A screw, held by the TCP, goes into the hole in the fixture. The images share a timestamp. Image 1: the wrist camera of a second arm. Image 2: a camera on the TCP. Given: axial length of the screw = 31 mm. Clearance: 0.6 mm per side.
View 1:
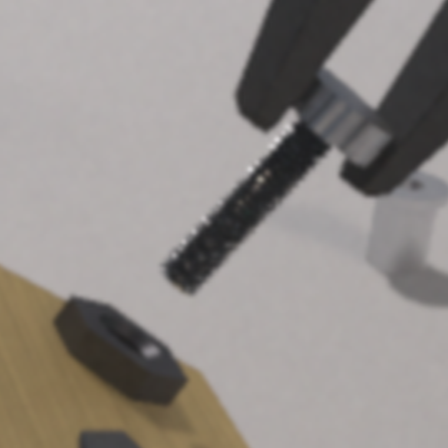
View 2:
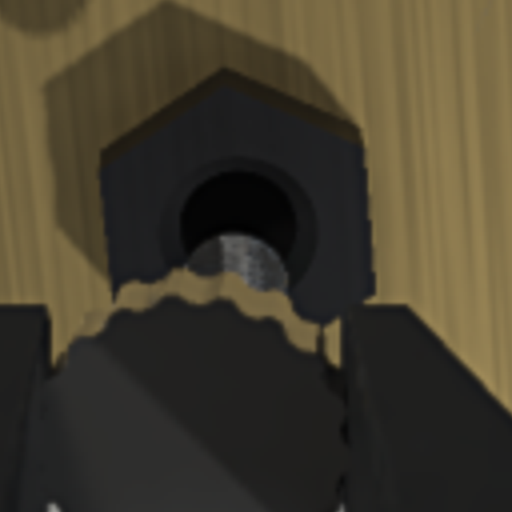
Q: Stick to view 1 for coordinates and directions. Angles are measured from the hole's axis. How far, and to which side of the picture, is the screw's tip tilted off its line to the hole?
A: 6° to the left
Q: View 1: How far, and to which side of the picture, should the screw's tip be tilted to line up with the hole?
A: 6° to the right
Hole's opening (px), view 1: (130, 337)
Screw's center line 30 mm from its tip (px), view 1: (344, 101)
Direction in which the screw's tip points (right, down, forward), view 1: [-0.61, 0.70, 0.37]
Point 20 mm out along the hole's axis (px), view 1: (224, 211)
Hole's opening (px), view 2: (238, 233)
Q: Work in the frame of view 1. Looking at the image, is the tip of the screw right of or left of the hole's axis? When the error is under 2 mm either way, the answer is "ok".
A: ok
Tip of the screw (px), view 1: (175, 280)
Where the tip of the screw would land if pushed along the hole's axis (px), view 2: (232, 231)
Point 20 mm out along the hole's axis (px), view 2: (244, 353)
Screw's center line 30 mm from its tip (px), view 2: (192, 443)
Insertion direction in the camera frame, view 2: [0.00, -0.28, 0.96]
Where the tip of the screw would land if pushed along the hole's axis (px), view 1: (132, 338)
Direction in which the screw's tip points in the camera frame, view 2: [0.08, -0.19, 0.98]
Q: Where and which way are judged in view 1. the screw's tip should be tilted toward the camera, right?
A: yes
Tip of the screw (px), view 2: (234, 283)
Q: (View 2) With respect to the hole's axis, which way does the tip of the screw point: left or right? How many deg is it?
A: Right, 4°
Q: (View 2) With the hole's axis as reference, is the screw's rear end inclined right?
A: No
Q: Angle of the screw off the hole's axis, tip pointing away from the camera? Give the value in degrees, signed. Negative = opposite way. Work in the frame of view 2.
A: 6
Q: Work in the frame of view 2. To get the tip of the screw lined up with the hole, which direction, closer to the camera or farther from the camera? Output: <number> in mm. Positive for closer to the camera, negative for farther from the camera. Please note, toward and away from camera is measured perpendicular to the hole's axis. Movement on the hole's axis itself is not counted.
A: 0
